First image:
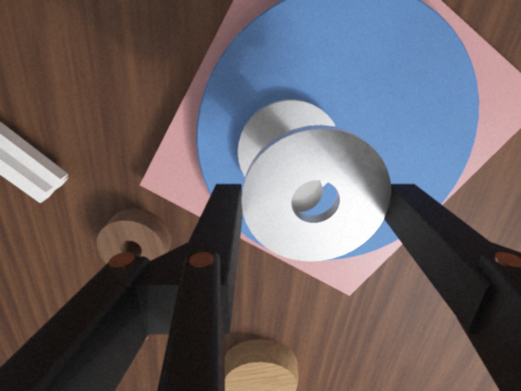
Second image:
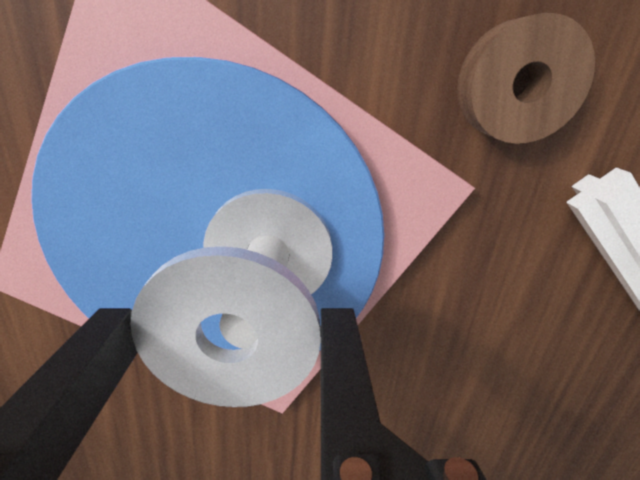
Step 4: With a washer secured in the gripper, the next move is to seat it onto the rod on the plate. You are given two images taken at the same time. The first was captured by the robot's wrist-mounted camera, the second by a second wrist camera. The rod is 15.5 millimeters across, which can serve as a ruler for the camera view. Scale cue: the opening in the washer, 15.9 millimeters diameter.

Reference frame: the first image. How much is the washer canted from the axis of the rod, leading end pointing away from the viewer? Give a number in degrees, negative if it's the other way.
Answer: -1
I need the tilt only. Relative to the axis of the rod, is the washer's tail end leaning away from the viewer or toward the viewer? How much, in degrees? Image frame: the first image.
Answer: Away, 1°
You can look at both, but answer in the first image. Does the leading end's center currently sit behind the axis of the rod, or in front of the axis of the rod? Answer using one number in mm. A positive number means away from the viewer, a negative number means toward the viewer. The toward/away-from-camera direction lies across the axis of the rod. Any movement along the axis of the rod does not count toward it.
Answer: 2.3
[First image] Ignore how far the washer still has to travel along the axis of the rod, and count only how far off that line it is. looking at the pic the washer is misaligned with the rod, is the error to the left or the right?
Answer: to the right
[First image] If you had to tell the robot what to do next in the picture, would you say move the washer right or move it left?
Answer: I'd say move it left.
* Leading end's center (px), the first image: (313, 195)
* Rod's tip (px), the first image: (300, 192)
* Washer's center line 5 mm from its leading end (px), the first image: (315, 202)
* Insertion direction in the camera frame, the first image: [0.00, -0.43, 0.90]
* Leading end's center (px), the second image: (231, 326)
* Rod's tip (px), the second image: (248, 327)
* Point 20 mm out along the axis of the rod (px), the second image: (232, 385)
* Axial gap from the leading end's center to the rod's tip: 0.6 mm
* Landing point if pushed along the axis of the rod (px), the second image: (231, 325)
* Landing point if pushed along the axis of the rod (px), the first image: (312, 194)
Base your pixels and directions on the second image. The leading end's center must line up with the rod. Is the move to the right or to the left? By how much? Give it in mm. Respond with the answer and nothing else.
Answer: Right, 4.5 mm
